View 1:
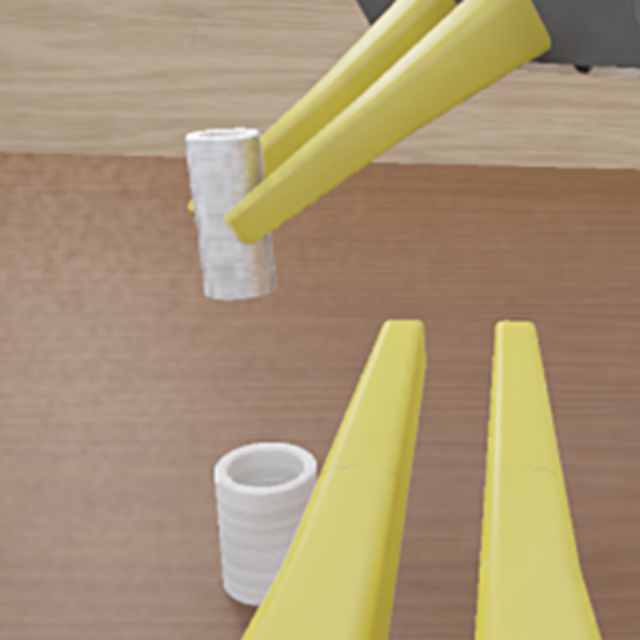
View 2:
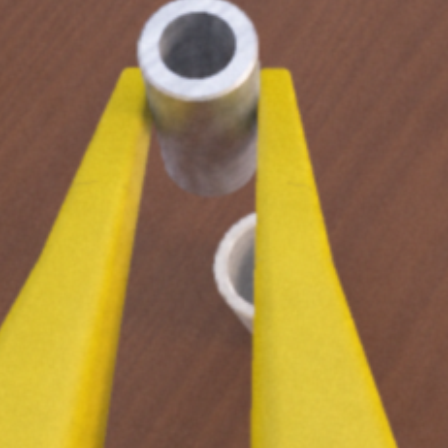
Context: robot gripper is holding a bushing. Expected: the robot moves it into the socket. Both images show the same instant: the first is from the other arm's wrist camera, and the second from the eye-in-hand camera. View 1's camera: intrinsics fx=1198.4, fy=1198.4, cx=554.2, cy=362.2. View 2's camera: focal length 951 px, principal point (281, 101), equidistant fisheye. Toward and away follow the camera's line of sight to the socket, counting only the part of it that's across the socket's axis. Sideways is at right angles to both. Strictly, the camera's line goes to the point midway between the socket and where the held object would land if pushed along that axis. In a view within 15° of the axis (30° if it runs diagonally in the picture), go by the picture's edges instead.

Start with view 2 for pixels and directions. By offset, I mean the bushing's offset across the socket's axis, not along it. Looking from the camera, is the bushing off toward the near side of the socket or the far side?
Far side
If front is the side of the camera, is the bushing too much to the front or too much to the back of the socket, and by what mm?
Too much to the back, 4 mm.
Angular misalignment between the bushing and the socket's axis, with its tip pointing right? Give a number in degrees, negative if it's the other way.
-8
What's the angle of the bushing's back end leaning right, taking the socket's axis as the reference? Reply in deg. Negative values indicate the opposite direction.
8
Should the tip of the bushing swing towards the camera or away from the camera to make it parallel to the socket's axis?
towards
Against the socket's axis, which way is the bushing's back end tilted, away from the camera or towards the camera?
towards
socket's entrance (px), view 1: (265, 466)
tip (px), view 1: (241, 290)
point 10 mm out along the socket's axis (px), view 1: (263, 420)
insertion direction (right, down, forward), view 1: [-0.05, 0.90, 0.42]
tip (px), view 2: (211, 151)
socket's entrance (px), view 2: (271, 263)
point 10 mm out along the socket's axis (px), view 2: (261, 245)
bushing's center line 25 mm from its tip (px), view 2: (198, 56)
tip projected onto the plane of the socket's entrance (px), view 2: (259, 243)
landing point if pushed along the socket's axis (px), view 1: (253, 475)
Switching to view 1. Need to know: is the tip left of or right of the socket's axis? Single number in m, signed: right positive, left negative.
-0.002
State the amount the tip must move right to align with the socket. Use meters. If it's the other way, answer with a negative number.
0.002
